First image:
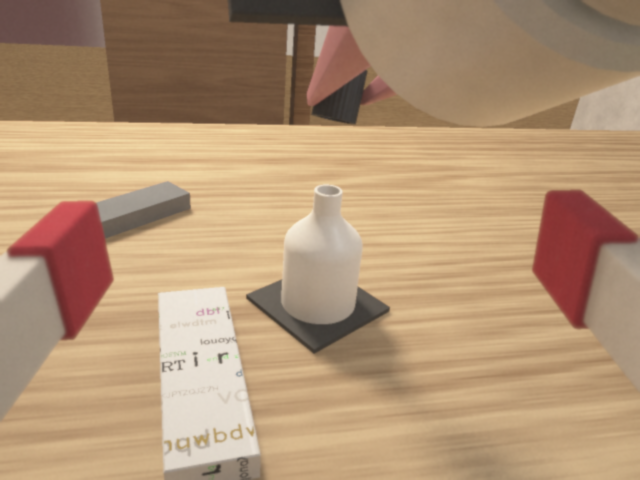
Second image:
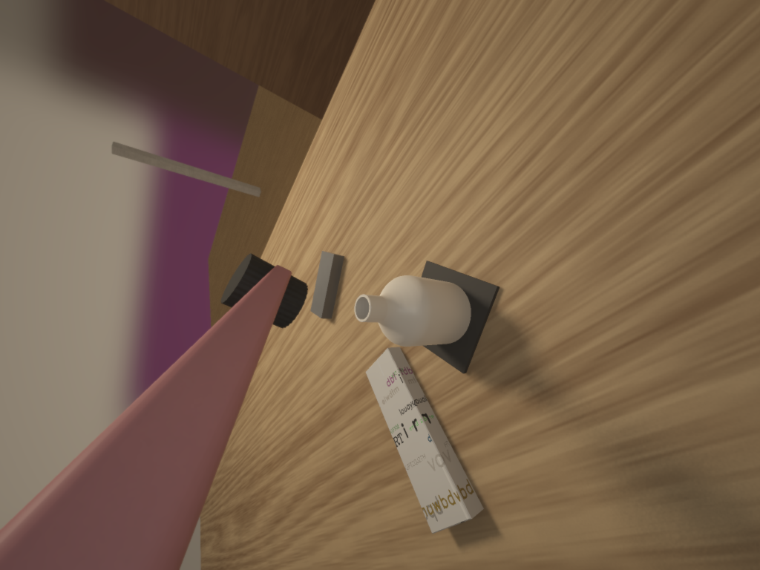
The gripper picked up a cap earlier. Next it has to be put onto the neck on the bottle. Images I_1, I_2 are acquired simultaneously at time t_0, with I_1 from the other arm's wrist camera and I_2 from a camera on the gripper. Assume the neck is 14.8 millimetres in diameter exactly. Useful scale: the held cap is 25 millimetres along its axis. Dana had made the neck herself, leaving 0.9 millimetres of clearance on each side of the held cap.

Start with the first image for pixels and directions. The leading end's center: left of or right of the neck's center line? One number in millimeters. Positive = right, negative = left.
-0.8

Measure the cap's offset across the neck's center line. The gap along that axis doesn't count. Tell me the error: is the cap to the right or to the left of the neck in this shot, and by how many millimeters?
To the left, 0.8 millimeters

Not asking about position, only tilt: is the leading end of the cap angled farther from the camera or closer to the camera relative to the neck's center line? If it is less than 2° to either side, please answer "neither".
Closer

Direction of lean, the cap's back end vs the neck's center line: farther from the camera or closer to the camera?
Farther

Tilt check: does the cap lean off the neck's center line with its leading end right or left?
Left

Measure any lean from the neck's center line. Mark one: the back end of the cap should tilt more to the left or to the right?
left
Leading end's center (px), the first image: x=333, y=119
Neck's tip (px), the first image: x=328, y=190
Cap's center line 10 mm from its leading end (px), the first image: x=338, y=98
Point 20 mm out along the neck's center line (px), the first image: x=331, y=153
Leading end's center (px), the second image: x=293, y=304
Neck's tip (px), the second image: x=362, y=308
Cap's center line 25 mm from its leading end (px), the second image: x=236, y=277
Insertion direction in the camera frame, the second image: [0.75, 0.09, 0.66]
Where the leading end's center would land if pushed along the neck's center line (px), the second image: x=361, y=308
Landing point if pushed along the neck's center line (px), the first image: x=327, y=190
